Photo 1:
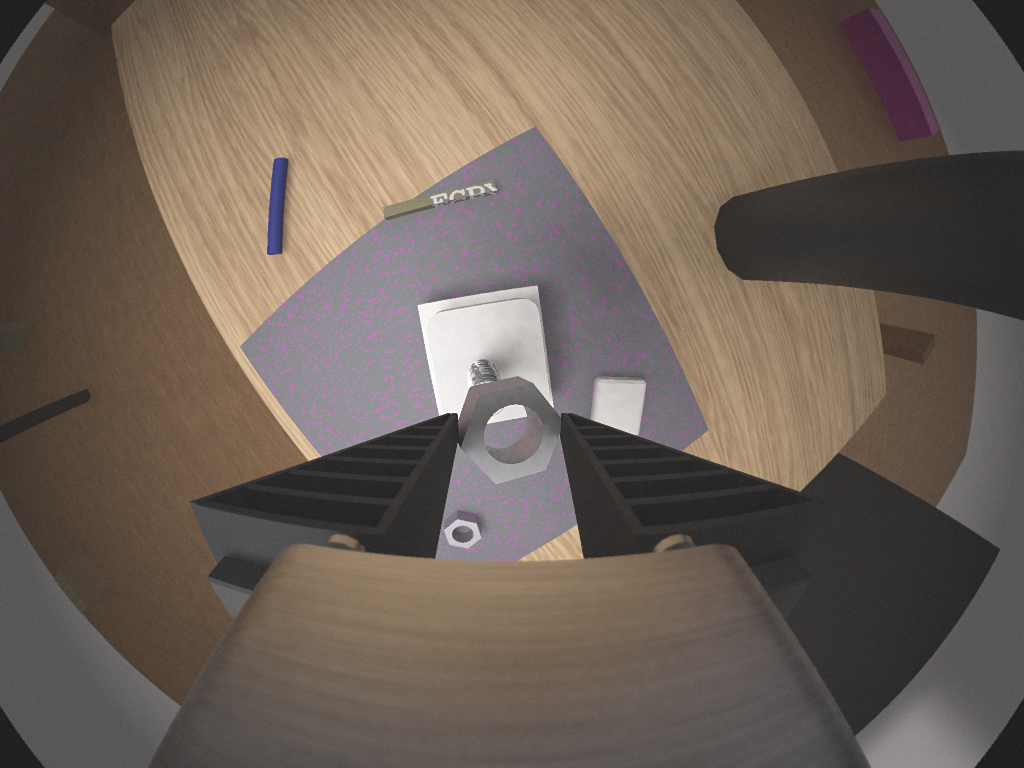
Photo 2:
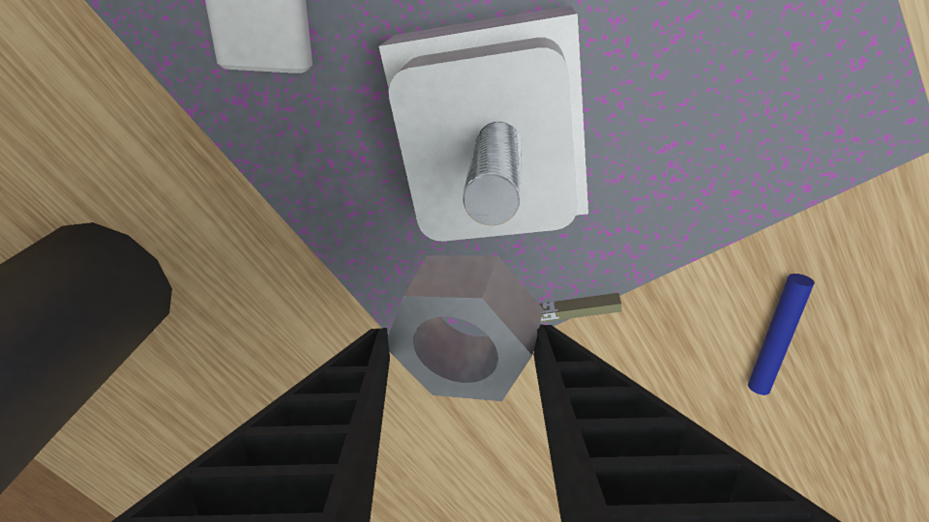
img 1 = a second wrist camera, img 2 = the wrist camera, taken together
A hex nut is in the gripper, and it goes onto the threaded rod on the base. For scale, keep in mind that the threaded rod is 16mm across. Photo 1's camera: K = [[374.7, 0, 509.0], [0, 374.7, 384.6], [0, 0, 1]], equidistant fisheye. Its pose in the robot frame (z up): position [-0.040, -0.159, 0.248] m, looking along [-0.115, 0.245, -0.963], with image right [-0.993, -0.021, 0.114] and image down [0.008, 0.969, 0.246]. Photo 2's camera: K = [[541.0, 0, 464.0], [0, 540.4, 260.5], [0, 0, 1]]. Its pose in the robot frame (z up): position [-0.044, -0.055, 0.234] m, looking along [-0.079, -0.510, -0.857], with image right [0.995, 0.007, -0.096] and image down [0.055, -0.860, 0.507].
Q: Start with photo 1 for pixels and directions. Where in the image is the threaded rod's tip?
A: (488, 399)
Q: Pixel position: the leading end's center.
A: (501, 422)
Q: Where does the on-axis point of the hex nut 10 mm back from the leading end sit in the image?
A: (510, 431)
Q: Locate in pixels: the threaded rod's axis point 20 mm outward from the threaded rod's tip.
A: (491, 414)
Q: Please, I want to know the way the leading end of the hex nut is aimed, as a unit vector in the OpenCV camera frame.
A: [-0.28, -0.16, 0.94]
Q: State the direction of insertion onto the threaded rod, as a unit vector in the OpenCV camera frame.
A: [-0.11, -0.25, 0.96]
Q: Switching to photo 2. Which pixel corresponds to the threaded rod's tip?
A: (491, 201)
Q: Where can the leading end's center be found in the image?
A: (473, 306)
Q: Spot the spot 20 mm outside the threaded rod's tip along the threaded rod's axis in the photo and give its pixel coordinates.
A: (486, 235)
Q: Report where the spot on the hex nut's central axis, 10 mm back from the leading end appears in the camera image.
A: (460, 338)
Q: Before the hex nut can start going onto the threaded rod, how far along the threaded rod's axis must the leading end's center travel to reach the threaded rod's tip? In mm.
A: 42.0 mm
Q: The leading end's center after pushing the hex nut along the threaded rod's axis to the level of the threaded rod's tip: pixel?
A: (485, 217)
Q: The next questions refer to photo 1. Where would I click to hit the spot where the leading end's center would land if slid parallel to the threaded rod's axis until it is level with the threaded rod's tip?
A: (491, 387)
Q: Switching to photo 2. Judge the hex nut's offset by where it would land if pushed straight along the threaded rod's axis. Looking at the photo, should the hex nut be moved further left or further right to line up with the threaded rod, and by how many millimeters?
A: Further right, 0.9 mm
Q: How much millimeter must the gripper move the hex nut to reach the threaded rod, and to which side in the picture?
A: 0.9 mm to the right
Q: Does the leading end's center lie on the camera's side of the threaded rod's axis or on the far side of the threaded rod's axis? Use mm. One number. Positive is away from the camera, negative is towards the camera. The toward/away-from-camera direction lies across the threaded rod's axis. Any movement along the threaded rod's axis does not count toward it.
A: 5.2
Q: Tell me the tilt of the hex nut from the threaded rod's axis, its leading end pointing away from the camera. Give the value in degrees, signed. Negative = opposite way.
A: -5
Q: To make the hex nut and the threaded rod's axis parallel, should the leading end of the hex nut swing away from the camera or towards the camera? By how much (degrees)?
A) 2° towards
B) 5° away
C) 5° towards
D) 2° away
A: B
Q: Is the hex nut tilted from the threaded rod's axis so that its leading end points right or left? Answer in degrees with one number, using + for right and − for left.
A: 9
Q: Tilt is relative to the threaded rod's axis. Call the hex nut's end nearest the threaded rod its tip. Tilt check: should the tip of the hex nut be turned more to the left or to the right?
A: left
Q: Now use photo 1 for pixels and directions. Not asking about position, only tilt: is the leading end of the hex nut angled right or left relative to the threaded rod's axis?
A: left
